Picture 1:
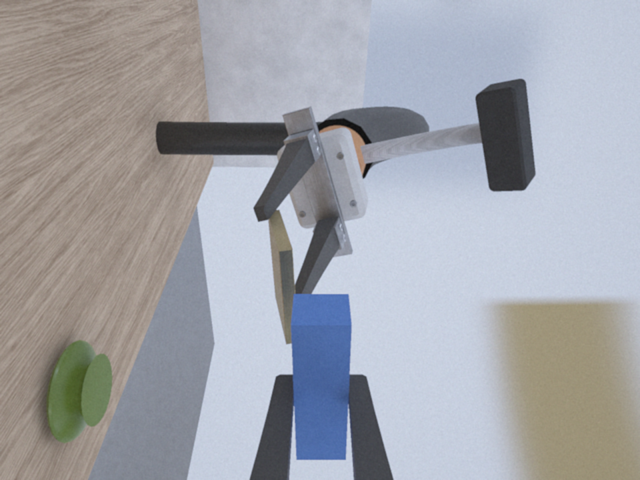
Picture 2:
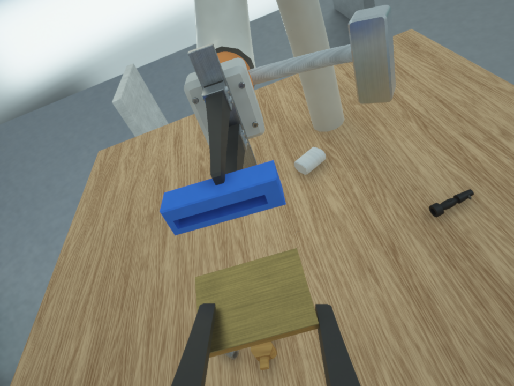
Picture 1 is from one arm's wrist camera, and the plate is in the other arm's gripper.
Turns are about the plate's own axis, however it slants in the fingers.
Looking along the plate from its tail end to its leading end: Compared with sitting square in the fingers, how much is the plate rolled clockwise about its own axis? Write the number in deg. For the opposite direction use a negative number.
-13
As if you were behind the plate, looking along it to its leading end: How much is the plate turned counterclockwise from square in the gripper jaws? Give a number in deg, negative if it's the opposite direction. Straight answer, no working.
+13
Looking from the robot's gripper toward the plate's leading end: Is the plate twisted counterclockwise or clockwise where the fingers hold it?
Counterclockwise
